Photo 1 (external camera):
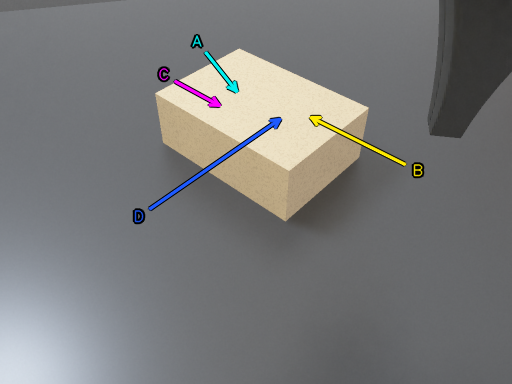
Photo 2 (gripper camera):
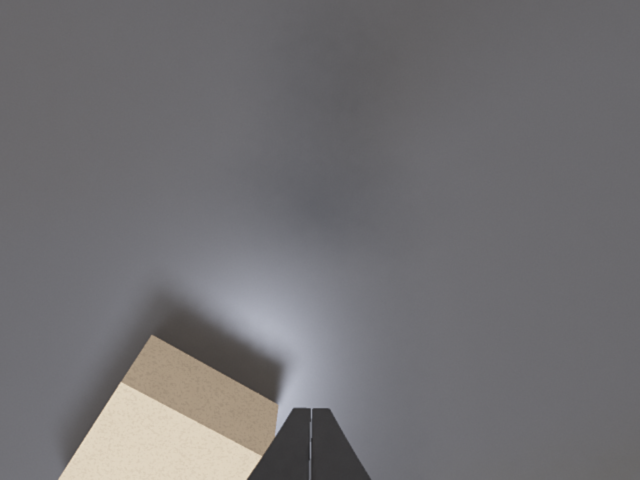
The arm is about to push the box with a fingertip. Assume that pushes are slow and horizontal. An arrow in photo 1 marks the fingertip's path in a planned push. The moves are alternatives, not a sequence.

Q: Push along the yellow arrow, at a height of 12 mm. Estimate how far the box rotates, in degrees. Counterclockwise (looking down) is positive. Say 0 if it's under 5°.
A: 27

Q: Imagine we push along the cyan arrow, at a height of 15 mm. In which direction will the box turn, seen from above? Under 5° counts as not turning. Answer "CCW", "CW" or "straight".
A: straight

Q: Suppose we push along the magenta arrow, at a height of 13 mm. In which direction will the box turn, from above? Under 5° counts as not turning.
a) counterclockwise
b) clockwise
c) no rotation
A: c
